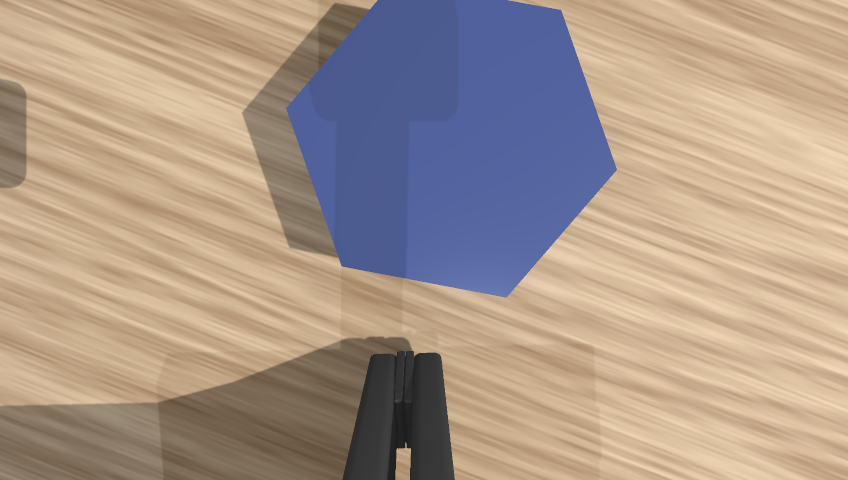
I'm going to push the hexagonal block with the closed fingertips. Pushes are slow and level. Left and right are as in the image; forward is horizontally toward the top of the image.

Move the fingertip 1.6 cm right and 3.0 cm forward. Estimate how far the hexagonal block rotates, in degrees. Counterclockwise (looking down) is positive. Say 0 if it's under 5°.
16
